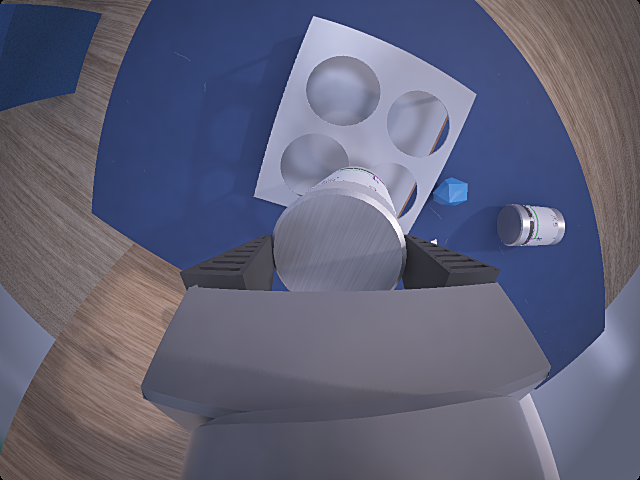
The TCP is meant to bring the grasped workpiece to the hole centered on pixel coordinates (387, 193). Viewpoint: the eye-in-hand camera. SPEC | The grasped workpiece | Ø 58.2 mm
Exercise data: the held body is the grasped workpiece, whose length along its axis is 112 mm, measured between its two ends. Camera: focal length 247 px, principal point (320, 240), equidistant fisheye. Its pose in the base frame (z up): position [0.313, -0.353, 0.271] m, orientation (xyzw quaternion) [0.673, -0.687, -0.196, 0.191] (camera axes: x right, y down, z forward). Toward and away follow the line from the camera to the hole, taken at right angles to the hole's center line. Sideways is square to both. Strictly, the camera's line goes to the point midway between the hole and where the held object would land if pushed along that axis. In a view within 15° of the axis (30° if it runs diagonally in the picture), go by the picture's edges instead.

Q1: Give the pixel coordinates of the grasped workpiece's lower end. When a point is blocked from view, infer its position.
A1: (354, 200)
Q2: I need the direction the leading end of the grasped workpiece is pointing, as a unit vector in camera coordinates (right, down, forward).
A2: [0.20, -0.36, 0.91]
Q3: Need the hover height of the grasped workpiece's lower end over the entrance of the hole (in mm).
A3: 17.0 mm
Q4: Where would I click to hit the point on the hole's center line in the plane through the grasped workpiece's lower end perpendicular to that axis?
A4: (392, 201)
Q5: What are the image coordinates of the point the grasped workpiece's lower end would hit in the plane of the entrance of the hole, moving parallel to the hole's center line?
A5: (352, 193)
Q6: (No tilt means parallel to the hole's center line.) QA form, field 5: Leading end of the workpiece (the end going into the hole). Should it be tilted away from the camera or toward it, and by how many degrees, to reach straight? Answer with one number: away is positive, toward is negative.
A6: -14°
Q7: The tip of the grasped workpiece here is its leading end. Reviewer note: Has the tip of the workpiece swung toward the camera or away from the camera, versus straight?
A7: The tip has swung 14° away from the camera.
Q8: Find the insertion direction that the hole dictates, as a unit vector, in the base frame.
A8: [0.00, 0.00, -1.00]
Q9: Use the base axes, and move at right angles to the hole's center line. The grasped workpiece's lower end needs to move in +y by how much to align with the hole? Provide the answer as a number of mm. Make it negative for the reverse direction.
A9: -32.8
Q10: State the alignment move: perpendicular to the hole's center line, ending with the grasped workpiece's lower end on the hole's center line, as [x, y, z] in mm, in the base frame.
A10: [-0.2, -32.8, 0.0]
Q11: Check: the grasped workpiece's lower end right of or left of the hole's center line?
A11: Left
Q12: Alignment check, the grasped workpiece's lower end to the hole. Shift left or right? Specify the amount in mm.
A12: Right, 28.7 mm
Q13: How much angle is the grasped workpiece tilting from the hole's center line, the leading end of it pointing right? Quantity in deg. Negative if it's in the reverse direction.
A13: +5
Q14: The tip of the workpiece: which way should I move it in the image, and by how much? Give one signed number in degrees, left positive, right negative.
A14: 5°
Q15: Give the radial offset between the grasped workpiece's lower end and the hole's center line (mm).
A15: 32.8 mm
